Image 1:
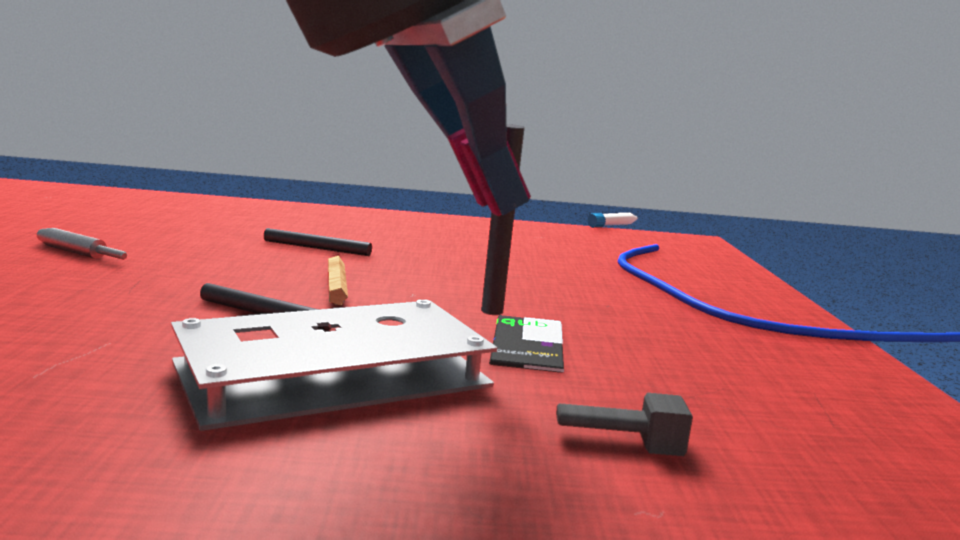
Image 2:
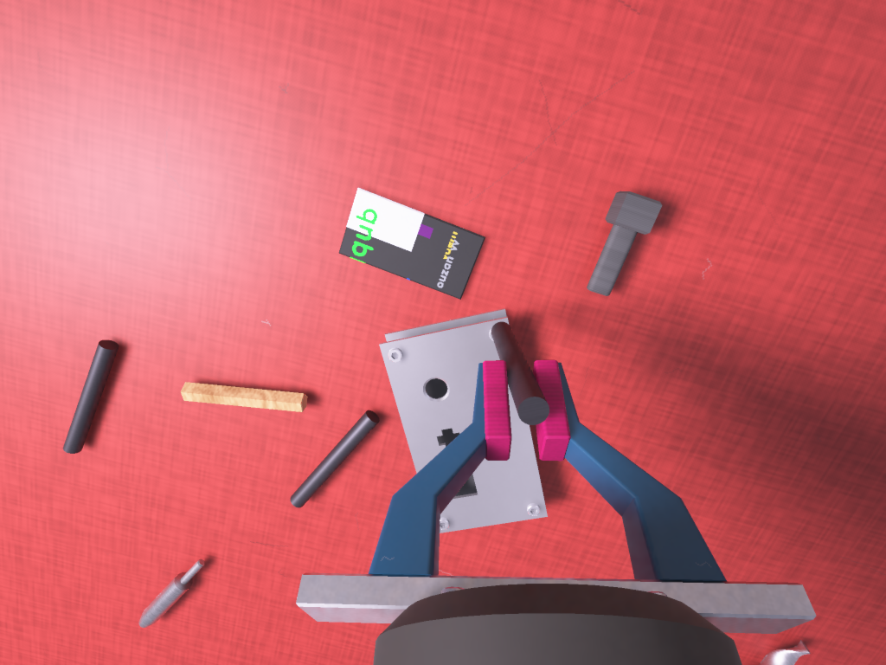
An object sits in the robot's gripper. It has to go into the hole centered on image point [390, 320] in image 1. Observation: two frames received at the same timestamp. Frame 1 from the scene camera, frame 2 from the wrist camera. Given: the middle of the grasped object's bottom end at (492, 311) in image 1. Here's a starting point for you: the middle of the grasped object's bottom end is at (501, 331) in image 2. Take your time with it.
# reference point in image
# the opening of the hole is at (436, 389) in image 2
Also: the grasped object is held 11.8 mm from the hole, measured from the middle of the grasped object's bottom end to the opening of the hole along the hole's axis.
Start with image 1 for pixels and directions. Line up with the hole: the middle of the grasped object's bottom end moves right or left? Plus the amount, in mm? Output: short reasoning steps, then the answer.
Tip at (492, 311), hole at (390, 320)
Gap along the axis ≈ 11.8 mm
Pushed straight in, it lands at (489, 344)
Its miss has a component of 99.7 px right
Scale that way ≈ 2.88 px/mm
Offset = 99.7 / 2.88 = 34.6 mm
Final answer: left, 34.6 mm
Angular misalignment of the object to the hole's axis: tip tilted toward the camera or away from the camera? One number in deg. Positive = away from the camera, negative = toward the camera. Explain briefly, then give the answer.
If it were straight, the object would be seen about 72° from end-on
It's seen about 69° from end-on
Its tail end leans 72 - 69 = 3° toward the camera, so its tip points away from the camera
Final answer: 3
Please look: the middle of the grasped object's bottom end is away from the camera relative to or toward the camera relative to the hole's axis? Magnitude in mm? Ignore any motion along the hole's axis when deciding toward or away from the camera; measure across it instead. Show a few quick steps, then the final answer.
Image 1: tip at (492, 311), hole at (390, 320)
Image 2: tip at (501, 331), hole at (436, 389)
Let g be the gap along the axis, d the offset away from image 1's camera, and s the offset to the right in image 1
s ≈ 34.6 mm
In image 1 it looks 4.9 mm out along the axis: 0.94 g + 0.33 d - 0.02 s = 4.9
In image 2 it looks 20.1 mm across the axis (right is positive): -1.0 d + 0.1 s = 20.1
Solving: g = 11.8 mm, d = -16.6 mm
Final answer: toward, 16.6 mm
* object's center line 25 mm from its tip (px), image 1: (500, 239)
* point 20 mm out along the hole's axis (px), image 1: (393, 266)
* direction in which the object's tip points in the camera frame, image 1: [-0.10, 0.94, 0.32]
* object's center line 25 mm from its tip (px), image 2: (511, 356)
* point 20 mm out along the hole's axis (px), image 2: (432, 412)
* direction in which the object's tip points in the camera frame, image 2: [0.00, -0.31, 0.95]
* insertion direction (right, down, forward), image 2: [0.06, -0.31, 0.95]
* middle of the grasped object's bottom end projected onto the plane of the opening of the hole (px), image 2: (499, 322)
